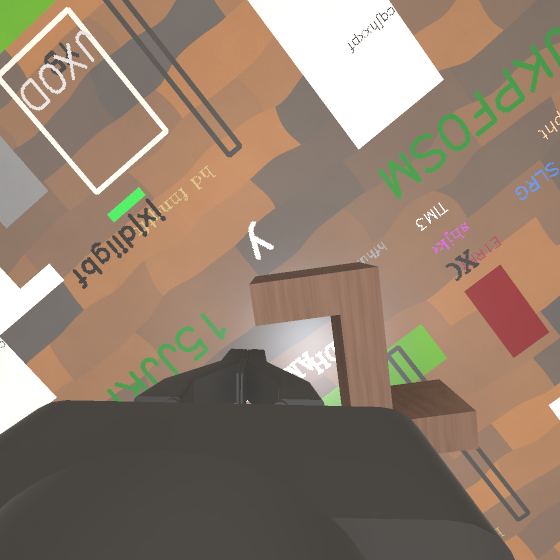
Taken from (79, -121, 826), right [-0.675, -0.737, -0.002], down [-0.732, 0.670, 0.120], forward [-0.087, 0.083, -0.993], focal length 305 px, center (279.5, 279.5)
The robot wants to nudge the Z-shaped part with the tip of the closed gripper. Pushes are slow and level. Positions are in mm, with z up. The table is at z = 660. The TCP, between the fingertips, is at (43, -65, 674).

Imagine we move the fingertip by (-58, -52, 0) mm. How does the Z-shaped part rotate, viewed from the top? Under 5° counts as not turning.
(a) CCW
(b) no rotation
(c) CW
a

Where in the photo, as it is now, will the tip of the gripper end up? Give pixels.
(395, 382)

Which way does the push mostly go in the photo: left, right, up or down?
right

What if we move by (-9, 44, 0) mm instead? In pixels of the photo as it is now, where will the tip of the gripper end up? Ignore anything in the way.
(199, 432)

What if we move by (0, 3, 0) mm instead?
(242, 371)

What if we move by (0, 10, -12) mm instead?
(236, 370)

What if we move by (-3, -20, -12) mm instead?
(278, 339)
